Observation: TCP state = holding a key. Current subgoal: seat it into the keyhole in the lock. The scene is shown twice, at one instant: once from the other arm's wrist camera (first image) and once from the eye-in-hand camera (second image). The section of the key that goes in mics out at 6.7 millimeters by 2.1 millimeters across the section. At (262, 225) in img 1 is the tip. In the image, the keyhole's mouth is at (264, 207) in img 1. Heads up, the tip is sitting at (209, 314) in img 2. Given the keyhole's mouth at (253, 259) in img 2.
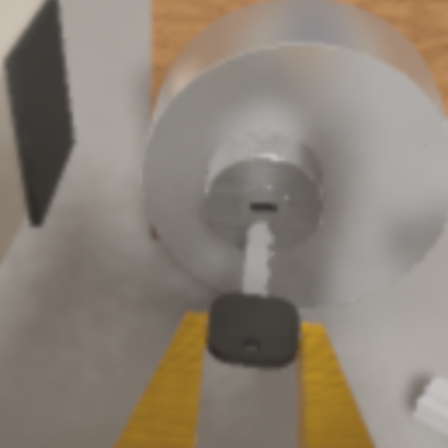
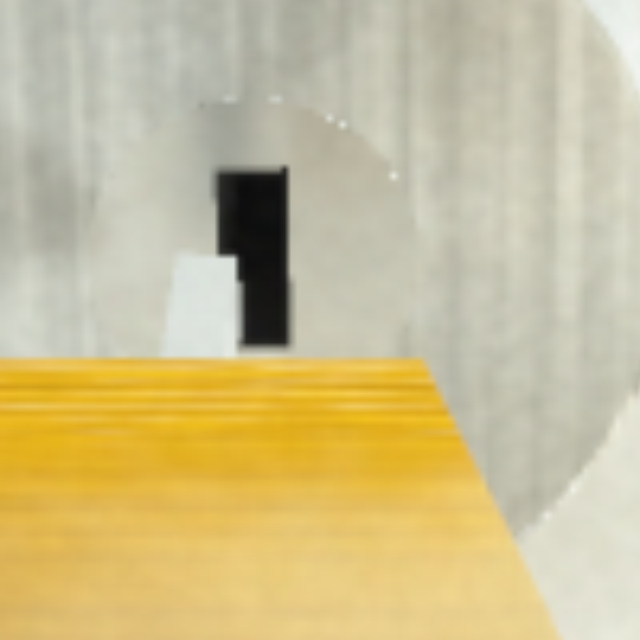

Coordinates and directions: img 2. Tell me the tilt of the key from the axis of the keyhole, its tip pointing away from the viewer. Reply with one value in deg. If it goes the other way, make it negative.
2
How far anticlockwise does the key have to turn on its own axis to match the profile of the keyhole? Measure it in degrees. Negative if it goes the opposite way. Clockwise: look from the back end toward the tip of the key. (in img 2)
2
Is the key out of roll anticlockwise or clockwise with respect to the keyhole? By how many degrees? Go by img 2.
2° clockwise
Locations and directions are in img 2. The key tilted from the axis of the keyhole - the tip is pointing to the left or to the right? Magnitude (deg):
0°
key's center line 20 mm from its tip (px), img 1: (258, 275)
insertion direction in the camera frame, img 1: [0.01, -0.48, 0.88]
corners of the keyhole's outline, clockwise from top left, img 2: (215, 168), (287, 167), (291, 348), (220, 349)
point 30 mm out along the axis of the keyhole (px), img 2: (221, 606)
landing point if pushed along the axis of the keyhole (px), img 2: (216, 256)
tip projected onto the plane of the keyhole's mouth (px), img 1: (263, 211)
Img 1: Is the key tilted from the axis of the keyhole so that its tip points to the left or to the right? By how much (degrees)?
2° right
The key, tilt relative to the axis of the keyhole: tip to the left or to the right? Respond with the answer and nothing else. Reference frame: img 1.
right
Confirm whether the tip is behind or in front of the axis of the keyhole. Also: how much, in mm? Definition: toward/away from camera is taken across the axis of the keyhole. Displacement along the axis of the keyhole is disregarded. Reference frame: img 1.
1.4 mm behind
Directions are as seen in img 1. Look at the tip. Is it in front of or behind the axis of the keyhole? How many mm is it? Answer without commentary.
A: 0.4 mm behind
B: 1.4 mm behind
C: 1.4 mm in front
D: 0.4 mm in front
B
